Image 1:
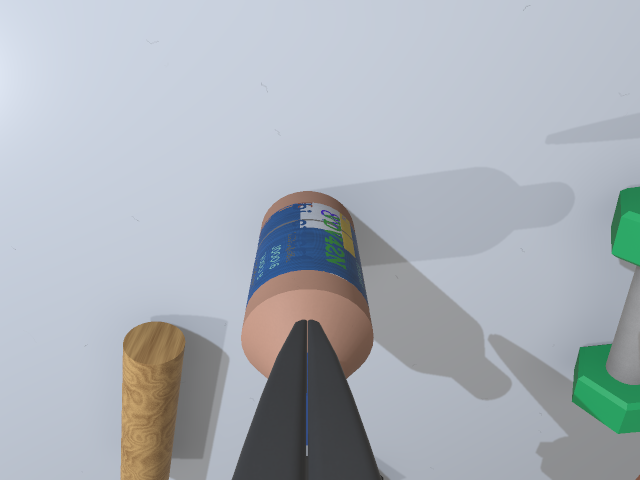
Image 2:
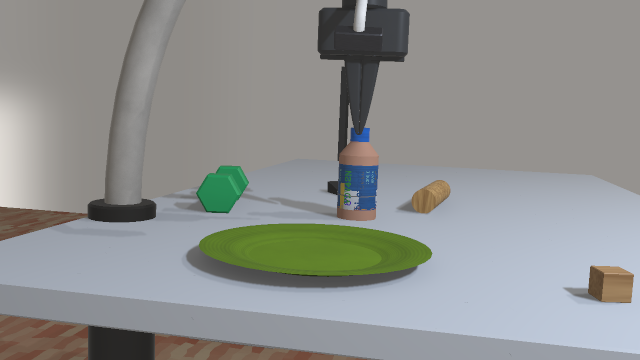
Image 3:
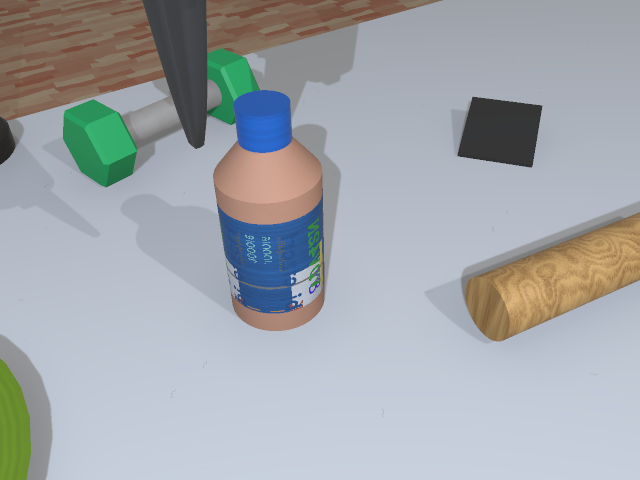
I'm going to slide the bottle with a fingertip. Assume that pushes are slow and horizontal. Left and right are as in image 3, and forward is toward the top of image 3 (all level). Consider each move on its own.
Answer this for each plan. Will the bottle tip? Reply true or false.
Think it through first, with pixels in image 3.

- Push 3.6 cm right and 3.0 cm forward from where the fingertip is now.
Center of mass: (272, 227)
Path: (196, 145) to (276, 114)
The push is 12.4 cm up, and the edge of the base is 2.9 cm past the center of mass.
Tipping takes table friction over about 0.2, and most tables have more.
Answer: true

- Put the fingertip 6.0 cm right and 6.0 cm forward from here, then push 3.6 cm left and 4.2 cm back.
Center of mass: (272, 227)
Path: (323, 86) to (251, 125)
The push is 12.4 cm up, and the edge of the base is 2.9 cm past the center of mass.
Tipping takes table friction over about 0.2, and most tables have more.
Answer: true
